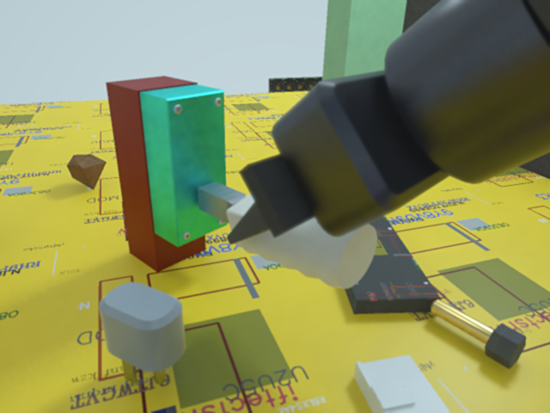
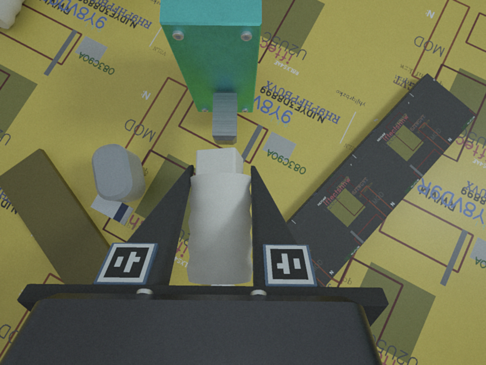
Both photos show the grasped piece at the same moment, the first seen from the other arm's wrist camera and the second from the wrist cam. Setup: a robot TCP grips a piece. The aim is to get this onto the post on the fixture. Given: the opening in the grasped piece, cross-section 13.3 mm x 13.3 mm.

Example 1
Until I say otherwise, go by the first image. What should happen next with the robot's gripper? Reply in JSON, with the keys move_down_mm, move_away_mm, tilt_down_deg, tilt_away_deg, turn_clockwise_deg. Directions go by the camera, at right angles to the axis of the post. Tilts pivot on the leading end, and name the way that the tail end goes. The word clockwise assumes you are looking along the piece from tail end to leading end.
{"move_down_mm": -2.6, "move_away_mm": 0.9, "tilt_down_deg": 5, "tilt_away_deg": 2, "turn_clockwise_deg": 12}

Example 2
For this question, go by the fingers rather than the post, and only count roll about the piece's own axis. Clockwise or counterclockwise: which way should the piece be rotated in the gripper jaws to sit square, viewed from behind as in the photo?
Clockwise

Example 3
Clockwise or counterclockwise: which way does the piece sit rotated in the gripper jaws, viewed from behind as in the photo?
Counterclockwise
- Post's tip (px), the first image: (239, 209)
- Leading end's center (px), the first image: (245, 217)
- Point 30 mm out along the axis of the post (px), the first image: (282, 229)
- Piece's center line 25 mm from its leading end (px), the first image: (282, 230)
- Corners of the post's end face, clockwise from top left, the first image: (232, 204), (245, 199), (245, 214), (233, 220)
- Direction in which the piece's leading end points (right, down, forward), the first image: [-0.75, -0.22, 0.62]
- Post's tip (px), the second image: (224, 142)
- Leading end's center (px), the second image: (220, 154)
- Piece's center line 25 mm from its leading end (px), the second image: (220, 199)
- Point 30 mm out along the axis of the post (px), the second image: (223, 196)
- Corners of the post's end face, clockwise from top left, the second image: (216, 140), (232, 140), (233, 144), (217, 144)
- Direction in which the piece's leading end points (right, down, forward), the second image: [-0.01, -0.98, 0.21]
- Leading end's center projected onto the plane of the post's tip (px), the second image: (221, 143)
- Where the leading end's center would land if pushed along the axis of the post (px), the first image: (236, 213)
